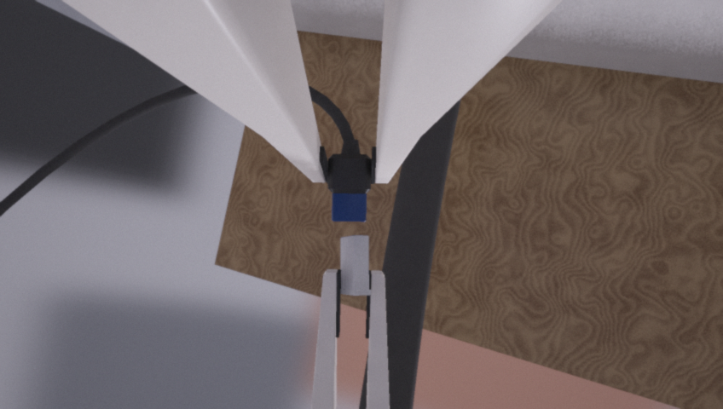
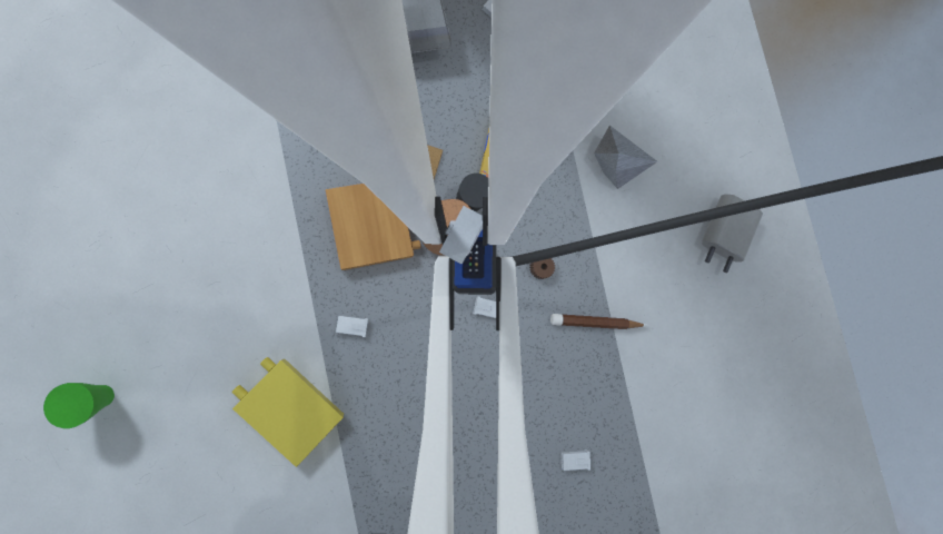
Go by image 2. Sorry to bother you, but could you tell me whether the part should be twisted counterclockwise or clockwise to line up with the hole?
Counterclockwise

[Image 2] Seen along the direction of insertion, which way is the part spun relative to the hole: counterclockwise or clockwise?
It's spun clockwise.

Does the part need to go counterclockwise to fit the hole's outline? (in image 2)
Yes

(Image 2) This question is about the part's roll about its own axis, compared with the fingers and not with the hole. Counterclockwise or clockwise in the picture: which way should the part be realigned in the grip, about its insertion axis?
counterclockwise

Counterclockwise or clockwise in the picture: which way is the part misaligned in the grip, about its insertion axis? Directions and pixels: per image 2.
clockwise

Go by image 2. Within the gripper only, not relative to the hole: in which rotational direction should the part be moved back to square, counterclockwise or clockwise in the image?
Counterclockwise

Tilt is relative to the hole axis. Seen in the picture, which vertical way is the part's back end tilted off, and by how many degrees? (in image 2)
Down, 11°

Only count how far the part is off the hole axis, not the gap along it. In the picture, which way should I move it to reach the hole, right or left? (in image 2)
right

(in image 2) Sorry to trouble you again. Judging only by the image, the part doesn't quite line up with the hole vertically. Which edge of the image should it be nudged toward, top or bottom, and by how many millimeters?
Bottom, 7 mm
